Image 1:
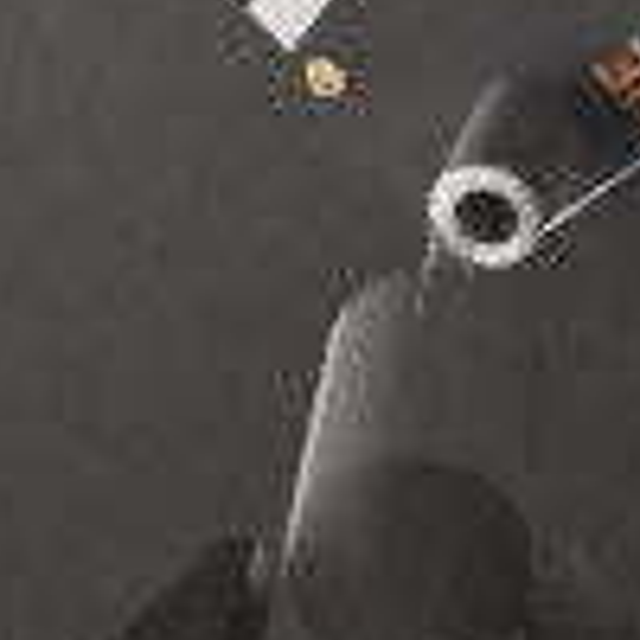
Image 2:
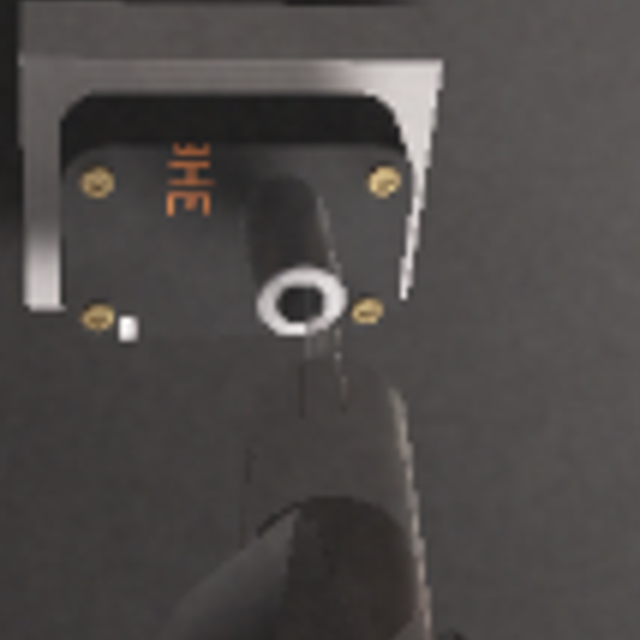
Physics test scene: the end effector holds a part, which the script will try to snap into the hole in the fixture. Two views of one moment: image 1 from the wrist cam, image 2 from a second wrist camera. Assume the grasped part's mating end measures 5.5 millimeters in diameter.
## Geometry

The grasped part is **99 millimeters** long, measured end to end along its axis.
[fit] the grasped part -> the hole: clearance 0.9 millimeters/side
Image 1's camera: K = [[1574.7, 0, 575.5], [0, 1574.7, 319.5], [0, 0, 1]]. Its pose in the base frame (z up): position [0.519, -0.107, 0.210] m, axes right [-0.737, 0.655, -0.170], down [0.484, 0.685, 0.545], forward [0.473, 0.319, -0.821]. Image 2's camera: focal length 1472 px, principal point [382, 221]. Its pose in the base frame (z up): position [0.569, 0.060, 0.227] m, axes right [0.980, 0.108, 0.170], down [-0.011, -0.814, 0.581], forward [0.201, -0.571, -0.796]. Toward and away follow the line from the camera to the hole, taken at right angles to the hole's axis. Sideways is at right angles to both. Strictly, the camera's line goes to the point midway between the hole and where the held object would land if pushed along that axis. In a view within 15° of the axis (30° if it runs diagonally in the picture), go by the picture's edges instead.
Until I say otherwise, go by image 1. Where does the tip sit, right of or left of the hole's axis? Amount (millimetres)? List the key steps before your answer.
Tip at [453, 236], hole at [485, 217]
Gap along the axis ≈ 3.6 mm
Pushed straight in, it lands at [461, 220]
Its miss has a component of 21.5 px left
Scale that way ≈ 9.47 px/mm
Offset = 21.5 / 9.47 = 2.3 mm
Answer: left, 2.3 mm
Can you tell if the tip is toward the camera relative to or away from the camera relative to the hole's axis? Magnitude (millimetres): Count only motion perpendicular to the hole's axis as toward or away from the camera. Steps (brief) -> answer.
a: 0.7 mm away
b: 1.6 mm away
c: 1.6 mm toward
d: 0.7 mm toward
Image 1: tip at [453, 236], hole at [485, 217]
Image 2: tip at [320, 327], hole at [301, 303]
Let g be the gap along the axis, d the offset away from image 1's camera, and s the offset to the right in image 1
s ≈ -2.3 mm
In image 1 it looks 3.2 mm out along the axis: 0.54 g + 0.84 d + 0.01 s = 3.2
In image 2 it looks 3.7 mm out along the axis: 0.64 g - 0.16 d - 0.75 s = 3.7
Solving: g = 3.5 mm, d = 1.6 mm
Answer: b
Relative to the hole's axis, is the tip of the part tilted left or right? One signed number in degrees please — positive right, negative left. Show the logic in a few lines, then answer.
Tip at [453, 236]
50 mm back along its center line: [411, 567]
If it were straight, that would be at [303, 557]
The difference has a component of 101.9 px right
At about 12.83 px/mm, that's 101.9 / 12.83 = 7.9 mm
Its tail end leans asin(7.9 / 50) = 9° that way, so its tip points left
Answer: -9
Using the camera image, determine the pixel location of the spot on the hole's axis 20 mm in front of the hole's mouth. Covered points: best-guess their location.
[440, 321]
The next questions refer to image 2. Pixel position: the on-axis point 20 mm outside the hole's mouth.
[320, 401]
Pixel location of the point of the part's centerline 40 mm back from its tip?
[328, 516]
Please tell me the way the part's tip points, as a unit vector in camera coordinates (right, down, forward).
[-0.06, -0.48, 0.88]
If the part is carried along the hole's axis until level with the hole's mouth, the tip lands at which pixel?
[316, 311]
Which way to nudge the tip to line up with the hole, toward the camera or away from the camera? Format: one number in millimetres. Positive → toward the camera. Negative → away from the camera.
1.9
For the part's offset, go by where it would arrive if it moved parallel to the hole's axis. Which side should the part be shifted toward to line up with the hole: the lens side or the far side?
the lens side
